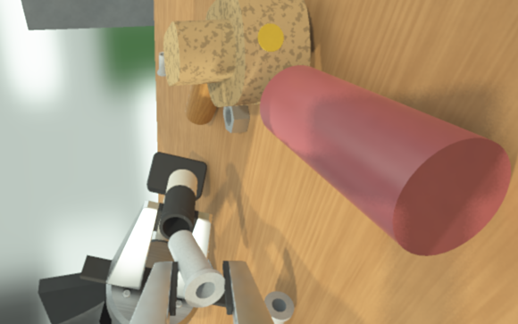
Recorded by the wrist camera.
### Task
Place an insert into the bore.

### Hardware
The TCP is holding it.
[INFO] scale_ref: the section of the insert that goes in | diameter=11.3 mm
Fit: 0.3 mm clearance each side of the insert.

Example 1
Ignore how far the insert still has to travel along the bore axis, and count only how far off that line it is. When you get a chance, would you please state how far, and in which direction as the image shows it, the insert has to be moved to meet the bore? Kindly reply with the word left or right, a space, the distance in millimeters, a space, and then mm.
left 3.0 mm
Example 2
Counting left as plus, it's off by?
-3.0 mm
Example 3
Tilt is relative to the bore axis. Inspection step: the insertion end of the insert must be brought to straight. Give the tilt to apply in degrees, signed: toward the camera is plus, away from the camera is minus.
6°
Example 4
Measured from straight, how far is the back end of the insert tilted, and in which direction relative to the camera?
6°, toward the camera
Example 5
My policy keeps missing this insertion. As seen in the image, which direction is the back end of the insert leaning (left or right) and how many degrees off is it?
Right, 21 degrees
